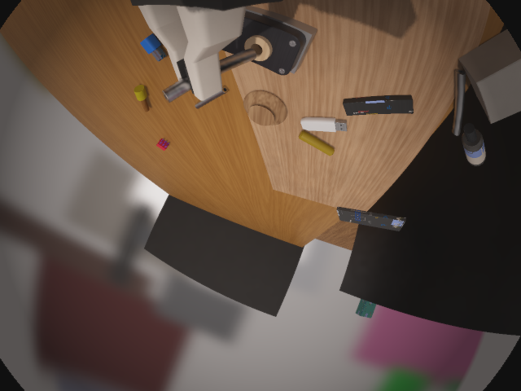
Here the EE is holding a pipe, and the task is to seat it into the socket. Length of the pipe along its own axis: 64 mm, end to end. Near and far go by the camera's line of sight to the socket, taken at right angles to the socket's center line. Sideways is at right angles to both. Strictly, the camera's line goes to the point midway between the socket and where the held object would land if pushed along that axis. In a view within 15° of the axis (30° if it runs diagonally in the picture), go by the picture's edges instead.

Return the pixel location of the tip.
(252, 53)
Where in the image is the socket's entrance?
(256, 49)
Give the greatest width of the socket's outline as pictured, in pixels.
13 px
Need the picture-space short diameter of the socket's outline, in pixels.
10 px
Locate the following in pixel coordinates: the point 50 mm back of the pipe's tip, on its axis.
(186, 84)
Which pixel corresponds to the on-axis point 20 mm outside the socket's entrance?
(241, 60)
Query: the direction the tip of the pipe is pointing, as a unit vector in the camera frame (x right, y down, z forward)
[0.75, -0.62, 0.23]
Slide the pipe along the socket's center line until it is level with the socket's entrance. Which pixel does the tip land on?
(257, 49)
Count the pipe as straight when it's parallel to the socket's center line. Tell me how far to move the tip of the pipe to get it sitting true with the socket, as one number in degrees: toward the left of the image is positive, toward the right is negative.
14°
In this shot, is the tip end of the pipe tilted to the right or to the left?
It's tilted to the right.
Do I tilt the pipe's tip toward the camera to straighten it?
No.
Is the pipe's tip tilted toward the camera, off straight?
Yes.
